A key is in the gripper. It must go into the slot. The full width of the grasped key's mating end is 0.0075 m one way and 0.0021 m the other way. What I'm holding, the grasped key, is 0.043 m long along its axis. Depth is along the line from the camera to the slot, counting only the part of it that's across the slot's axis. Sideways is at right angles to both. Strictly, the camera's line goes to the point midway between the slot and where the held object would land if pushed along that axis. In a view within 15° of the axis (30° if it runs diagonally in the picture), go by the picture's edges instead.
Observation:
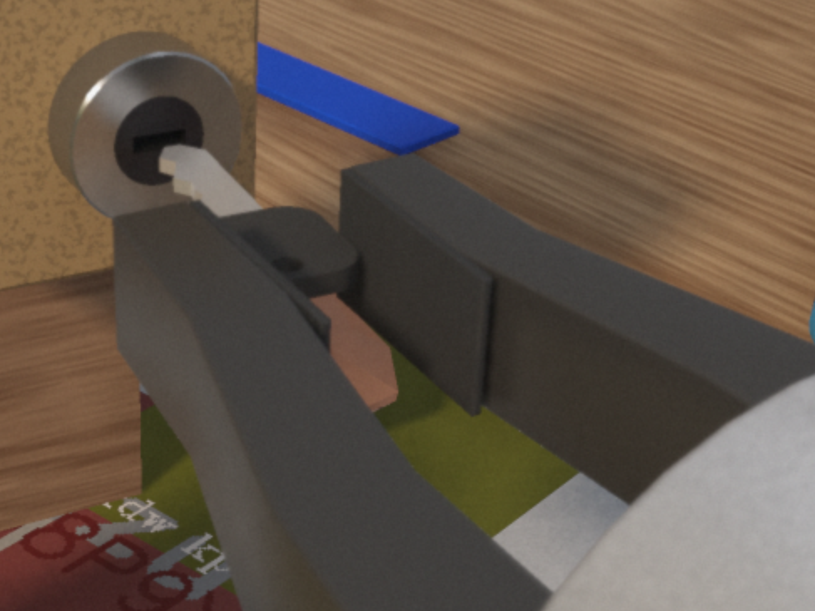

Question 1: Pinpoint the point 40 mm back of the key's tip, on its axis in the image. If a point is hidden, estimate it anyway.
(291, 280)
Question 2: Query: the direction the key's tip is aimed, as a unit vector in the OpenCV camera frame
[-0.47, -0.45, 0.76]
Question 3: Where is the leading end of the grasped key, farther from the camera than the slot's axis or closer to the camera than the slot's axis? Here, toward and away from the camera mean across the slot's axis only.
farther
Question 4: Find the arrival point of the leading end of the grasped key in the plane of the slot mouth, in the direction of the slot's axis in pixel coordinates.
(162, 143)
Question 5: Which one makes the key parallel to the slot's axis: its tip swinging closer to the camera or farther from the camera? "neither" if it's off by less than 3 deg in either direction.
neither
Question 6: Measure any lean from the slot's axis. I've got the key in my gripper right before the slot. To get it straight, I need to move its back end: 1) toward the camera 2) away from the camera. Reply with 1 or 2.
2
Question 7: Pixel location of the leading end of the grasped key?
(172, 152)
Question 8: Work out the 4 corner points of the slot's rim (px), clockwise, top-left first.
(132, 137), (185, 128), (185, 145), (132, 153)
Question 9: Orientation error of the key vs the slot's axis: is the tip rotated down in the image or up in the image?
up
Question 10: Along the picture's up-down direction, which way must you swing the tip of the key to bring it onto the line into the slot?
Downward
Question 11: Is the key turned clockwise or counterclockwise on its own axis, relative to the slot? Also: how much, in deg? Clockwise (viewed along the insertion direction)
counterclockwise, 1 deg
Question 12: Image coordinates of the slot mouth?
(159, 141)
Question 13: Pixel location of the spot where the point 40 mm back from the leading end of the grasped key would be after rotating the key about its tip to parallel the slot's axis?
(303, 278)
